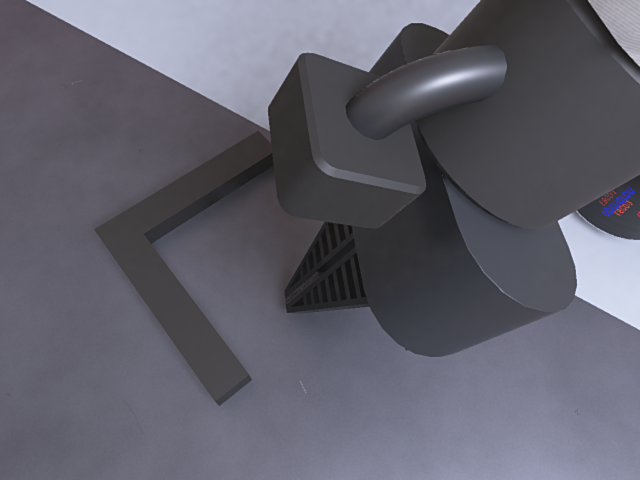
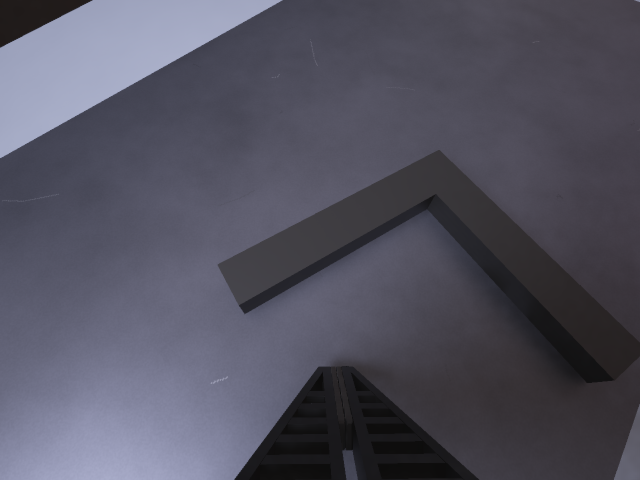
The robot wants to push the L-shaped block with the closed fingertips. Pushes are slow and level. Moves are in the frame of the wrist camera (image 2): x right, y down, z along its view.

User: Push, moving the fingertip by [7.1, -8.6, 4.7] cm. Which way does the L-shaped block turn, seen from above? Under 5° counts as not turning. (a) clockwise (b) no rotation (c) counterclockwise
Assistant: b
